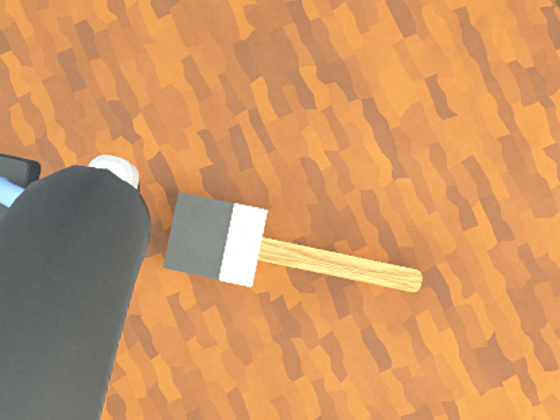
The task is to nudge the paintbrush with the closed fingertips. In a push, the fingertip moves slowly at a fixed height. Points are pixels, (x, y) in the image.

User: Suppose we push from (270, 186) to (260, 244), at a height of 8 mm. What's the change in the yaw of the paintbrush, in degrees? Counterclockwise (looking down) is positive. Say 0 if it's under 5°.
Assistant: 0
